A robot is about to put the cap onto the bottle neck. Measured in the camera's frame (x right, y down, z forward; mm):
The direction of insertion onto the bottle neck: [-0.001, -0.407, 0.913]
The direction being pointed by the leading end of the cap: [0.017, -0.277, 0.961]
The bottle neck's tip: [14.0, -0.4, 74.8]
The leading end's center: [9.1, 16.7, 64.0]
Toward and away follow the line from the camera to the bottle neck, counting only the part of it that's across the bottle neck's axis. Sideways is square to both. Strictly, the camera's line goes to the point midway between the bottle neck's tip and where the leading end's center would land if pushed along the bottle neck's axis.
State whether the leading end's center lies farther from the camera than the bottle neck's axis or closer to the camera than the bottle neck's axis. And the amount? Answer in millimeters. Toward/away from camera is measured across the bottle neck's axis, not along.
9.1 mm farther
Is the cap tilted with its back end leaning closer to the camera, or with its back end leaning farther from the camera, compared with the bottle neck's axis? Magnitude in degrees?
8° closer
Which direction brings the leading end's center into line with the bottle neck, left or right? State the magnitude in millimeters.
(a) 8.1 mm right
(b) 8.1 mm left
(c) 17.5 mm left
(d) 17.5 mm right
a
